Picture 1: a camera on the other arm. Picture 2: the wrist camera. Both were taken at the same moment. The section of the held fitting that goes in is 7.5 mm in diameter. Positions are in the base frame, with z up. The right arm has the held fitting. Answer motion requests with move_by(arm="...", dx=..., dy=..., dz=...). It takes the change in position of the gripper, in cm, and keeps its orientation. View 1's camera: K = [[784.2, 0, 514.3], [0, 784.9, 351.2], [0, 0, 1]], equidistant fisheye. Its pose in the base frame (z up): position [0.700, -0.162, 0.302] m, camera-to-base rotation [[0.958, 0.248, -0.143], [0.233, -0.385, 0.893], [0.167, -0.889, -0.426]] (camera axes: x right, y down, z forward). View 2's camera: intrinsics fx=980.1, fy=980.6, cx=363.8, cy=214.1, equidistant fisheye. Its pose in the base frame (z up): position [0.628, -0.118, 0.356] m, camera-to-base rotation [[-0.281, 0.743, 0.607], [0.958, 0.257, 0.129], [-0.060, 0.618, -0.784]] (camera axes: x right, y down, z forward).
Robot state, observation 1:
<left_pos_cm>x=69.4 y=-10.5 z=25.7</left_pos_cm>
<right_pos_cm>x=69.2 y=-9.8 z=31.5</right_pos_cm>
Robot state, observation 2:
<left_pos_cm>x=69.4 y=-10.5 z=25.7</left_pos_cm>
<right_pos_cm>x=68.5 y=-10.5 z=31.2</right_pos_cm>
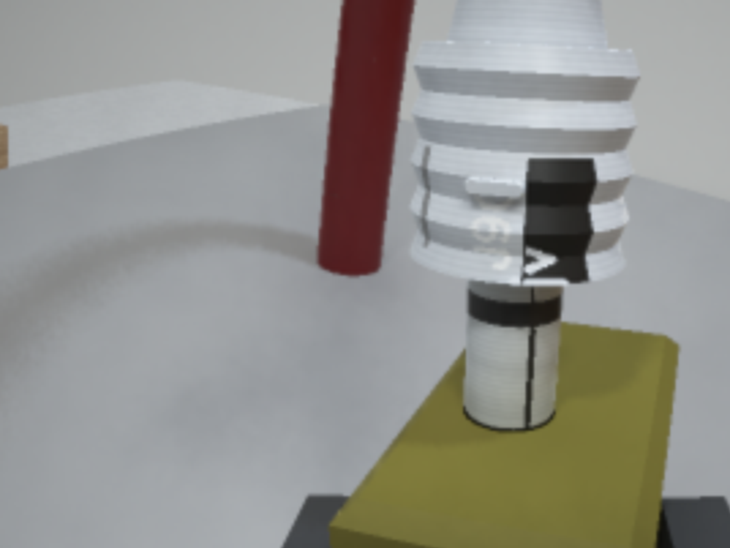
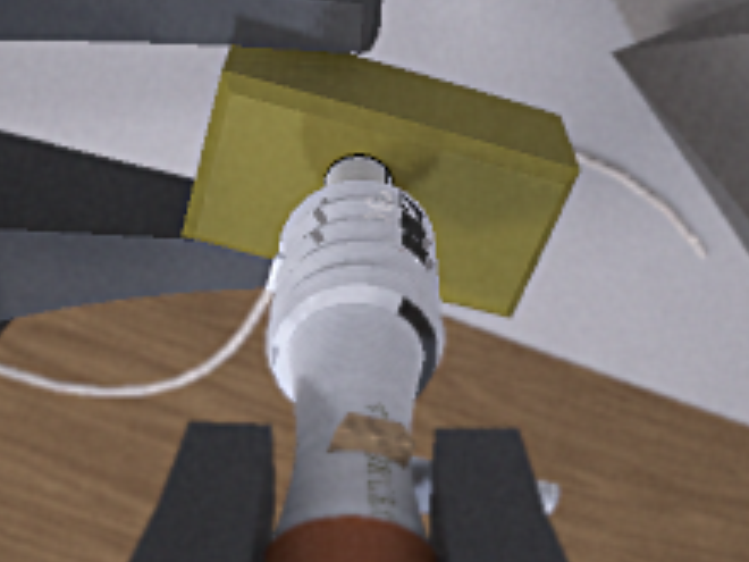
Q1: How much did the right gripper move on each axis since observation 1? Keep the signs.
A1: x=-0.7 y=-0.7 z=-0.3
